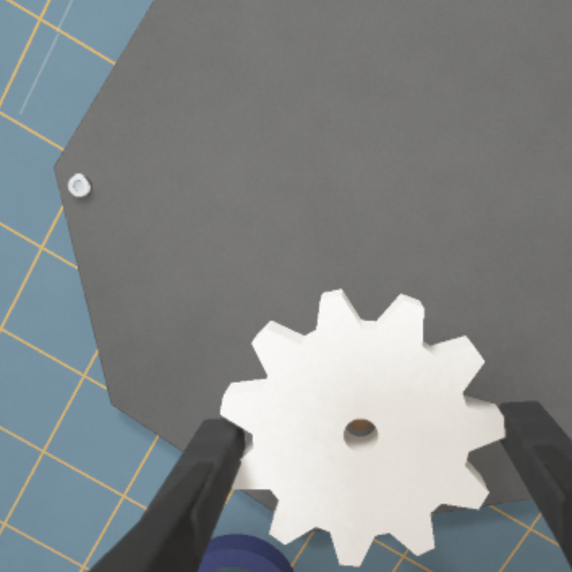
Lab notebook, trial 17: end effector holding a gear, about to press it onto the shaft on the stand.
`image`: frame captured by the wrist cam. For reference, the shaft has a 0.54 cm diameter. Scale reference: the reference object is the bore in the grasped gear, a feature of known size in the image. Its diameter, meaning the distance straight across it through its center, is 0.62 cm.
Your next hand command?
It's lined up and straight, so push it straight on.
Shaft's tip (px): [360, 419]
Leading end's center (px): [360, 421]
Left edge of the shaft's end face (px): [351, 419]
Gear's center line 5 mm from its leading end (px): [360, 430]
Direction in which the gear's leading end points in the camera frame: [0.03, -0.18, 0.98]
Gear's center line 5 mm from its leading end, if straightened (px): [360, 430]
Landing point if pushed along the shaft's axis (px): [360, 418]
